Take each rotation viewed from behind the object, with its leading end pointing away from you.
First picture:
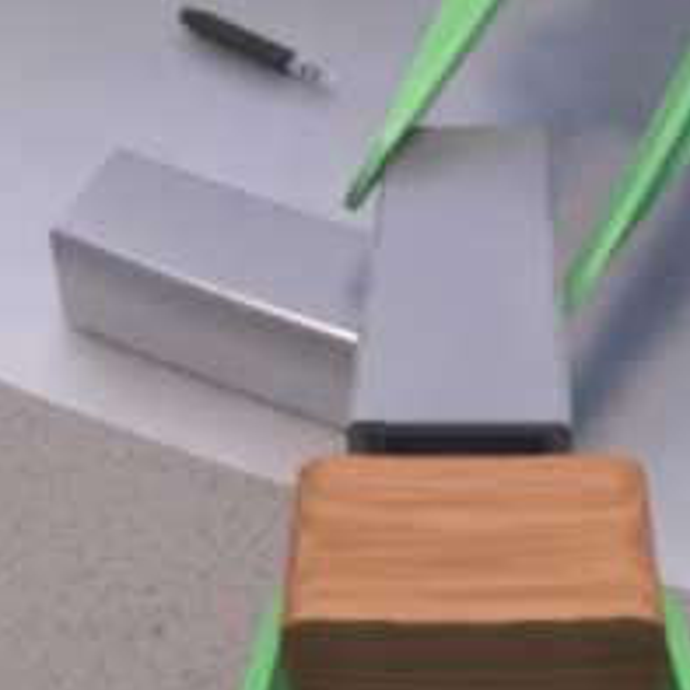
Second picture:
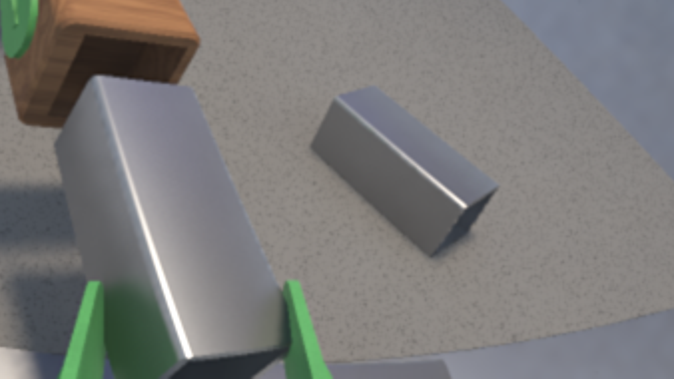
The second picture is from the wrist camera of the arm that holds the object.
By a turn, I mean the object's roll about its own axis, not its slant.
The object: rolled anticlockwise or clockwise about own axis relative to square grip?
Clockwise
